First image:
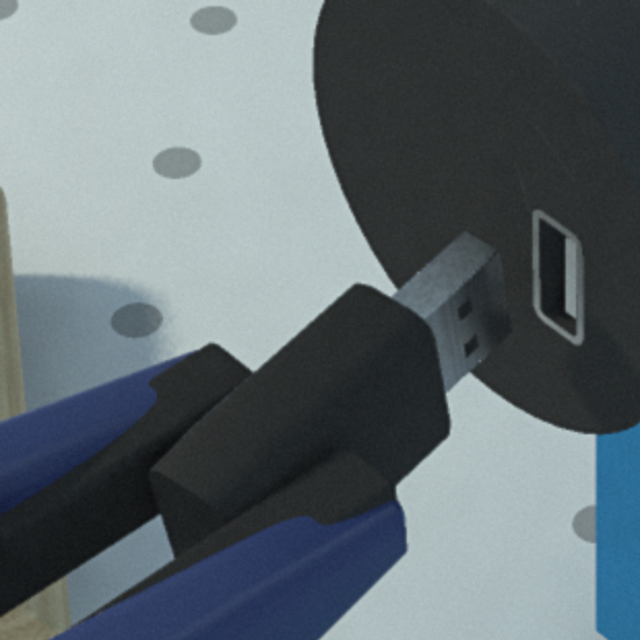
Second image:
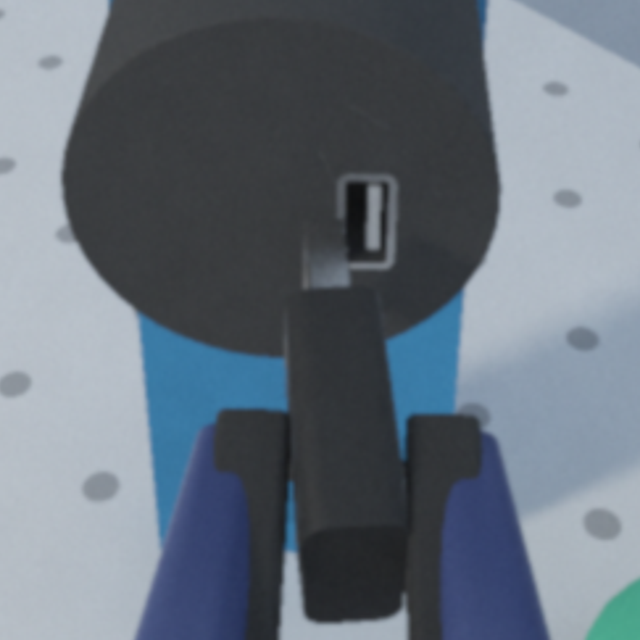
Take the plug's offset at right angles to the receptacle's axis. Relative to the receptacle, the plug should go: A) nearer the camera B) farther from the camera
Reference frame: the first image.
A

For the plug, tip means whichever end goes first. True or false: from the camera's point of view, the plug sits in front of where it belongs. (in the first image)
False

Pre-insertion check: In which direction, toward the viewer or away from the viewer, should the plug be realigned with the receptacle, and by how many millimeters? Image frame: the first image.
Toward the viewer, 4 mm

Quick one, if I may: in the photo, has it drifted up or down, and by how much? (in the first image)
Up, 3 mm

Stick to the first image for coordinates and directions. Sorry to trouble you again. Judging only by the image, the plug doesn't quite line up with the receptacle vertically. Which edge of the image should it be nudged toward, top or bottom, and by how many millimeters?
Bottom, 3 mm

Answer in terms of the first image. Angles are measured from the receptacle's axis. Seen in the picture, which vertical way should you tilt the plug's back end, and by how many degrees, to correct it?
Up, 9.1°

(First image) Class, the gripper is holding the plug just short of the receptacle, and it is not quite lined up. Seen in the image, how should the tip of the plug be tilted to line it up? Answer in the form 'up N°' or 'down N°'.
down 9.1°
